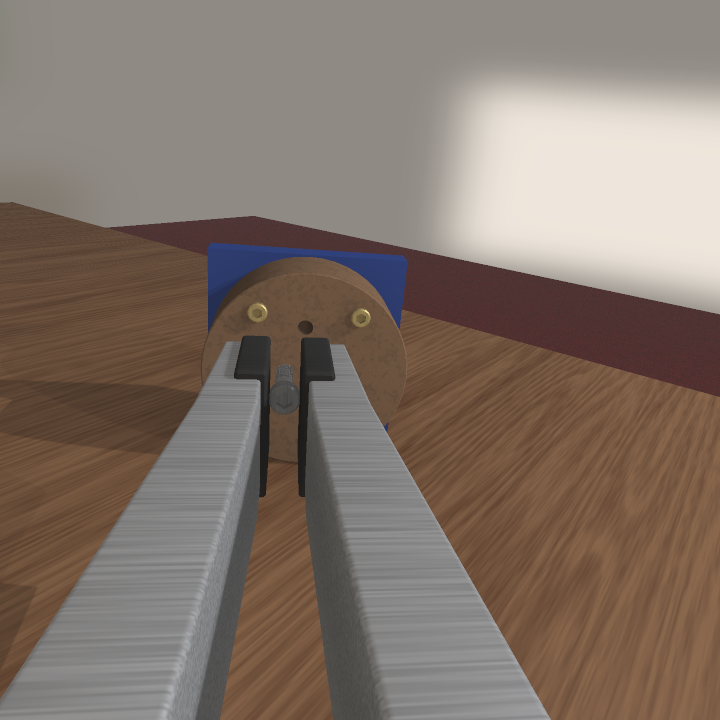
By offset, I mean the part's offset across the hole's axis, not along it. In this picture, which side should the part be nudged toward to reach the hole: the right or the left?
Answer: It should be nudged toward the right.
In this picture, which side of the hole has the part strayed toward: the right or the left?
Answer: It has strayed toward the left.
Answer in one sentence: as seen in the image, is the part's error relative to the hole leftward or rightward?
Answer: Its error is leftward.
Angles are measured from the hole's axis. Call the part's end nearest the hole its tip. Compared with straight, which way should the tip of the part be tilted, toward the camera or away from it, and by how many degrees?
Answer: Toward the camera, 7°
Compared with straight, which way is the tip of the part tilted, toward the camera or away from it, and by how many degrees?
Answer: Away from the camera, 7°
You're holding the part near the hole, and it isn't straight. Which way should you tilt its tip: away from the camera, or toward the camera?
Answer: toward
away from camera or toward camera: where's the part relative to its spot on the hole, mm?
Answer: toward camera, 7.5 mm
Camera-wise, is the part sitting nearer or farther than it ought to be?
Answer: nearer
